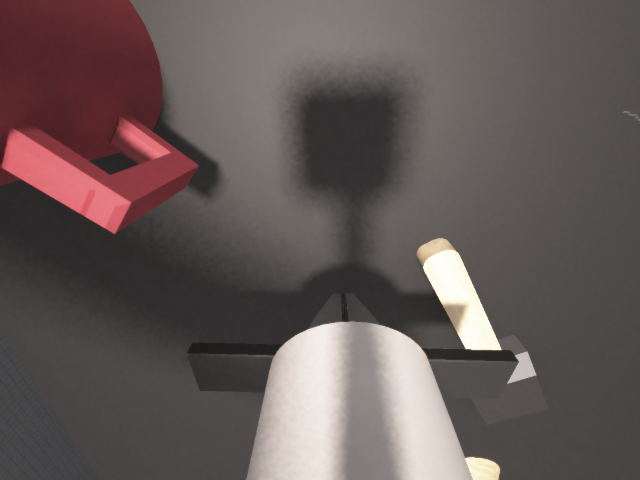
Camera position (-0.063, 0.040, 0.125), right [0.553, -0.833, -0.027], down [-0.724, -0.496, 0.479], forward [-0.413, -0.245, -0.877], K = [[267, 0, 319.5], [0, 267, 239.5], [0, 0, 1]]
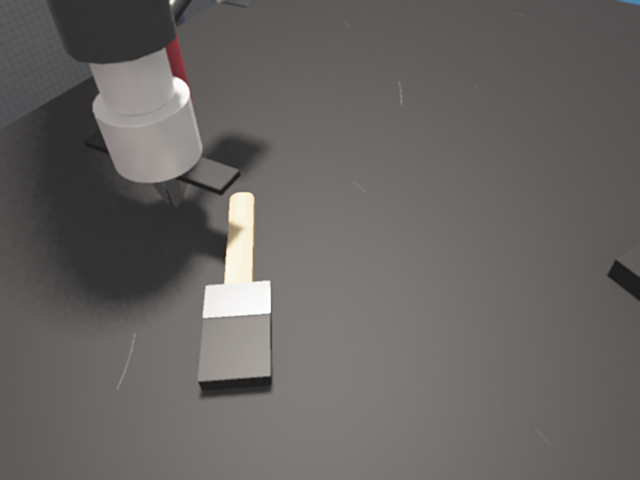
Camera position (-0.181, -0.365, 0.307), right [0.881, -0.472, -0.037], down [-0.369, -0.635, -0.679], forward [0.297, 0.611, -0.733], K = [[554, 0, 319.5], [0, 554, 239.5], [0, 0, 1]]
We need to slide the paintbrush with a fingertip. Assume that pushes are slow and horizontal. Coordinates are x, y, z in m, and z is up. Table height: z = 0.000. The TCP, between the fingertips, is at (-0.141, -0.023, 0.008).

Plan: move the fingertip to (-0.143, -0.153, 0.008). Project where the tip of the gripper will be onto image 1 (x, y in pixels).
(494, 382)

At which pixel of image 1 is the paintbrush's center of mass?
(486, 357)

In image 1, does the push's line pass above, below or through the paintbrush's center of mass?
Below it

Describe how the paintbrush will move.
It slides, and turns counterclockwise by about 10° (seen from above).
